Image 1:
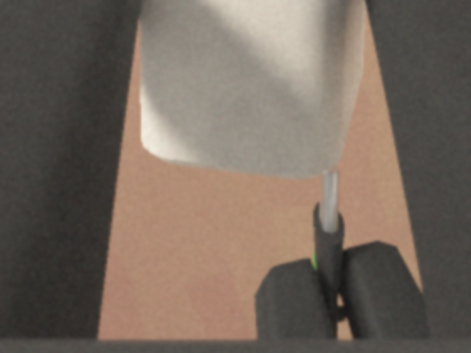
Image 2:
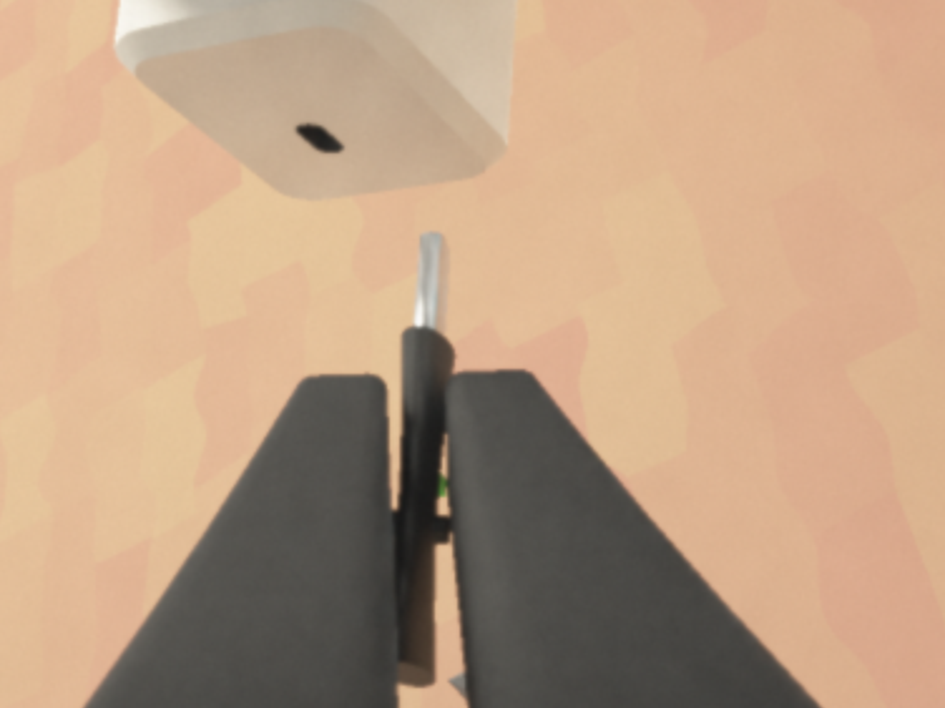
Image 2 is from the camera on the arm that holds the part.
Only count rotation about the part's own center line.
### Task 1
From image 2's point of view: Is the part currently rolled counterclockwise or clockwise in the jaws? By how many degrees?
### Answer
counterclockwise, 10°
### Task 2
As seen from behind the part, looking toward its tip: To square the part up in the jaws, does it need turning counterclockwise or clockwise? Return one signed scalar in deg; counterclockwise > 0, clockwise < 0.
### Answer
-10
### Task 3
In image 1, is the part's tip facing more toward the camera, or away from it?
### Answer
toward
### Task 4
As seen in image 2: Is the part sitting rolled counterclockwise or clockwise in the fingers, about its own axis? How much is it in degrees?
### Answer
counterclockwise, 10°
